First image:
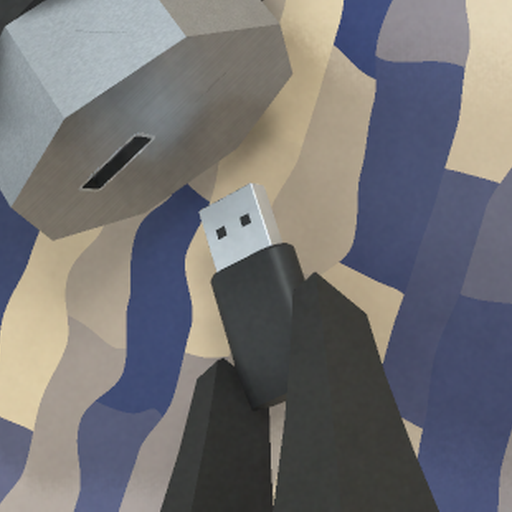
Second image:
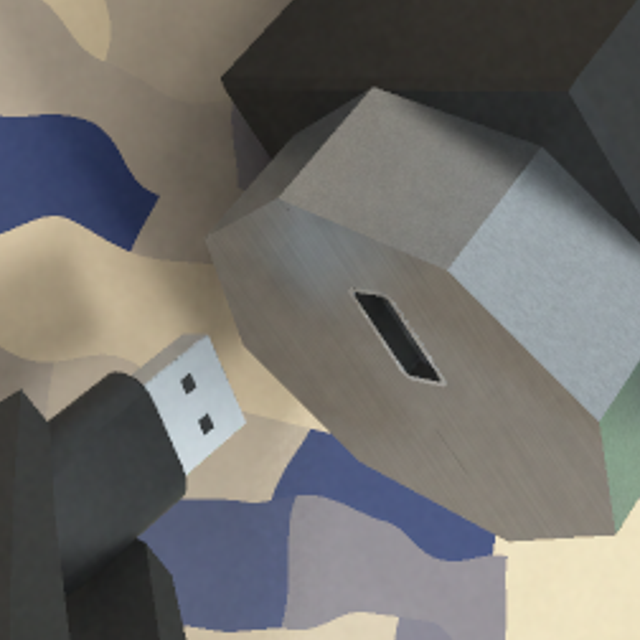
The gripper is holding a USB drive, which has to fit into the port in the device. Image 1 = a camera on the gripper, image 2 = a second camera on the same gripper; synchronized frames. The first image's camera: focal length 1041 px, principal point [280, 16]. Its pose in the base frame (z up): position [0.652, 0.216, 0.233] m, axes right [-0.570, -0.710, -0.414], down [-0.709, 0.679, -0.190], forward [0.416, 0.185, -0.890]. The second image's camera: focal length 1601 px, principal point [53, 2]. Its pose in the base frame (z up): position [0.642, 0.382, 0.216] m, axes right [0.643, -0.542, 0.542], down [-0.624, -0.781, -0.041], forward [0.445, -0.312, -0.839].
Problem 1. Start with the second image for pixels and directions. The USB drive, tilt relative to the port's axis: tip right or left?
Right

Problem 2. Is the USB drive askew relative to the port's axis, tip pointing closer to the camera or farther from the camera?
Farther

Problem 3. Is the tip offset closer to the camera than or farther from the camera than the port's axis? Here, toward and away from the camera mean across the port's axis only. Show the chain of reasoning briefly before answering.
The second image: tip at [215, 377], port at [397, 336]
The first image: tip at [231, 197], port at [117, 162]
Let g be the gap along the axis, d the offset away from the second image's camera, and s the offset to the right in the second image
s ≈ -12.8 mm
In the second image it looks 17.0 mm out along the axis: 0.9 g + 0.43 d + 0.02 s = 17.0
In the first image it looks 13.3 mm across the axis (right is positive): 0.88 d + 0.48 s = 13.3
Solving: g = 8.6 mm, d = 22.1 mm
Final answer: Farther
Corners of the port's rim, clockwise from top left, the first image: [80, 187], [135, 135], [152, 138], [99, 189]
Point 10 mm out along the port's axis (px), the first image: [149, 211]
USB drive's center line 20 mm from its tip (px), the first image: [265, 305]
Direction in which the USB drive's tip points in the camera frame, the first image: [-0.31, -0.84, 0.45]
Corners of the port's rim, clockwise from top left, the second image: [351, 291], [386, 296], [443, 382], [407, 375]
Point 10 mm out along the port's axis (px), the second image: [344, 405]
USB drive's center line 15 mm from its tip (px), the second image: [131, 447]
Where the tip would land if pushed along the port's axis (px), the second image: [257, 326]
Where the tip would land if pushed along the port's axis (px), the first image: [205, 161]

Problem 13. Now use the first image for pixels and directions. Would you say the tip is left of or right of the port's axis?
Right
